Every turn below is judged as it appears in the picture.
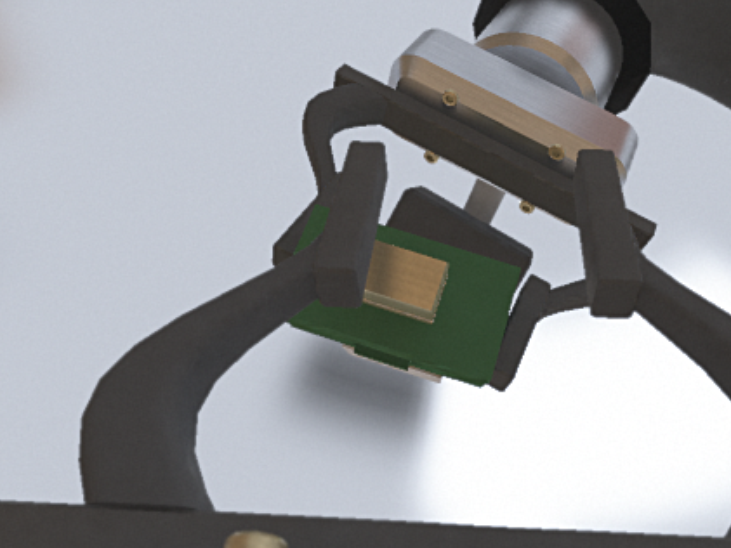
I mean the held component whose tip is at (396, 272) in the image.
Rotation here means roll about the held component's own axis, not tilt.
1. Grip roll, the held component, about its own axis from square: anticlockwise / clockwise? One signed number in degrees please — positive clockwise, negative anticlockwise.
-11
